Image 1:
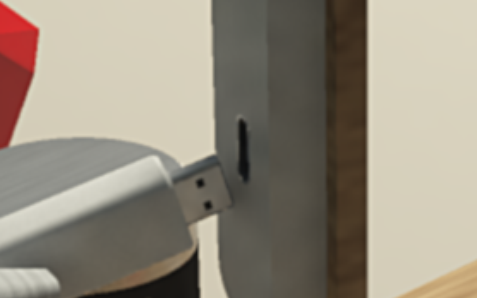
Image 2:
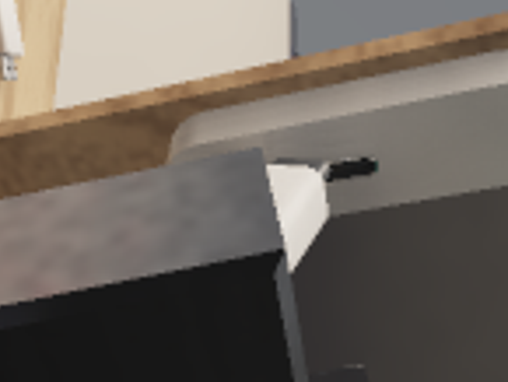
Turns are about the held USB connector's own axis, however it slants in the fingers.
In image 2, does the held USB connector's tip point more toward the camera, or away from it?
Away

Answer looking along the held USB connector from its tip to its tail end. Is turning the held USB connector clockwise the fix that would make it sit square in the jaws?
No
